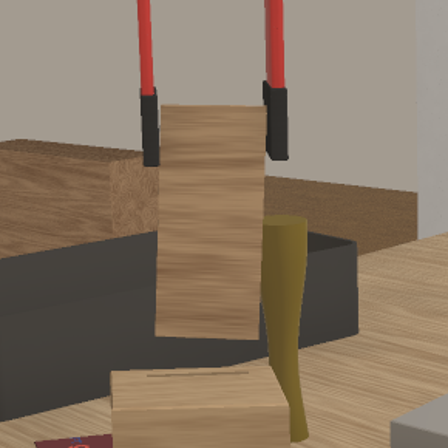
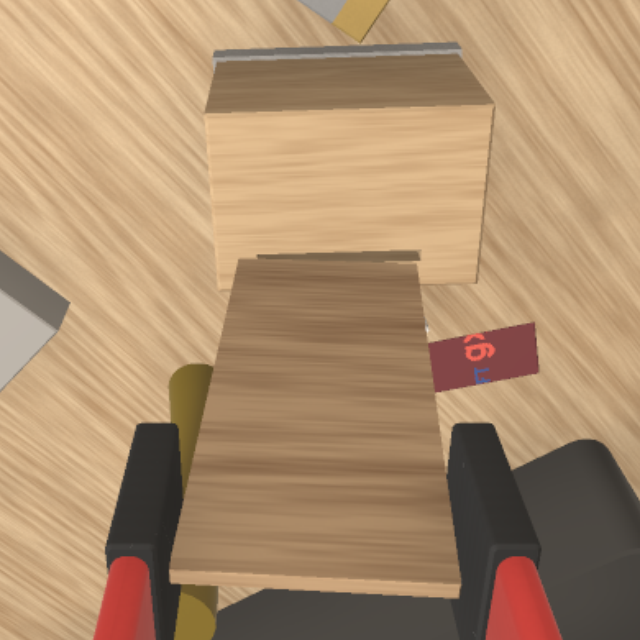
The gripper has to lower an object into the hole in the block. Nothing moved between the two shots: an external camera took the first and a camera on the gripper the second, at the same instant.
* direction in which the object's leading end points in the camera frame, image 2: [0.07, -0.55, 0.83]
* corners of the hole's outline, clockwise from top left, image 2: x=257, y=254, x=421, y=249, x=420, y=261, x=257, y=265
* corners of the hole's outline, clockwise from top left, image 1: x=146, y=374, x=247, y=371, x=248, y=373, x=146, y=377
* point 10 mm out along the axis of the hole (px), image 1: x=196, y=350
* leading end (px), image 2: x=327, y=265
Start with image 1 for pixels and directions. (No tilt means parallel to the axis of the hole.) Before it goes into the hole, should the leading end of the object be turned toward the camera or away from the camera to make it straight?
away
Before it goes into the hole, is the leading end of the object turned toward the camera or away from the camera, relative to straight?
toward
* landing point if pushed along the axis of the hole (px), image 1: x=208, y=379
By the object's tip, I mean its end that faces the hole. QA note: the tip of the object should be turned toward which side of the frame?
Right
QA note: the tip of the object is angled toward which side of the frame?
Left
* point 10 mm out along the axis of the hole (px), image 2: x=341, y=276
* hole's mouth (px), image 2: x=339, y=257
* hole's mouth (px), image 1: x=197, y=374
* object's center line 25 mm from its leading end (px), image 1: x=208, y=276
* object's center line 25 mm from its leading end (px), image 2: x=324, y=323
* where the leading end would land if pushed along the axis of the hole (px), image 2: x=323, y=233
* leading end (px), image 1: x=206, y=337
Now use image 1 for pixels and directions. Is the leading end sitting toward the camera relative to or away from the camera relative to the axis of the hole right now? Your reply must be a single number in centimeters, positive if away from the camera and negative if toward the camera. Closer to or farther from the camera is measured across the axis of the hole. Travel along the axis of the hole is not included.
-0.64
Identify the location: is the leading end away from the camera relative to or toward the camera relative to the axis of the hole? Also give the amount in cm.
0.64 cm toward
